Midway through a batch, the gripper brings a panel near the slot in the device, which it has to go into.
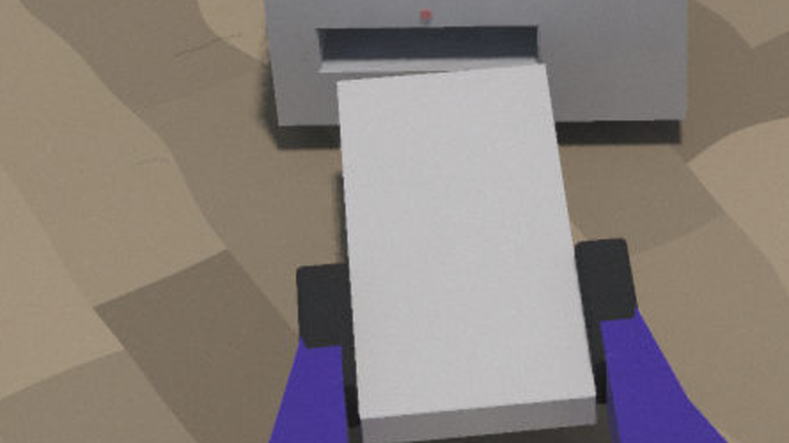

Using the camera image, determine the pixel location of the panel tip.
(442, 86)
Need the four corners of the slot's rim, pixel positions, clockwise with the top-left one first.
(317, 30), (536, 27), (538, 66), (321, 69)
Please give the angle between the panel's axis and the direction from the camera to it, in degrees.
40
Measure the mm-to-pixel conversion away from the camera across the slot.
4.6
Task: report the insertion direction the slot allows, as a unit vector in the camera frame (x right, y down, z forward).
[-0.03, -0.67, 0.74]
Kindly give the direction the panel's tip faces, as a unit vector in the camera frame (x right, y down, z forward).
[-0.13, -0.67, 0.73]
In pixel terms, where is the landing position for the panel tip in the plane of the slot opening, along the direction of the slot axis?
(444, 52)
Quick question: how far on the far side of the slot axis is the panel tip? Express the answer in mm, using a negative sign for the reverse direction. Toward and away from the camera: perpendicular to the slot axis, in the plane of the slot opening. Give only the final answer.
+0.5
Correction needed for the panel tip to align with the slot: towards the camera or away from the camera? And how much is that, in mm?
0.5 mm towards
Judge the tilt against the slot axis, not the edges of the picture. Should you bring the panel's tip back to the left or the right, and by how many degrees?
The right, 6°
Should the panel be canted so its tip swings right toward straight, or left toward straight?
Right
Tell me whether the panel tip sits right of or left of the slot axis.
Right
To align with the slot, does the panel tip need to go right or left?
Left
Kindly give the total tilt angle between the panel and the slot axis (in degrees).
6
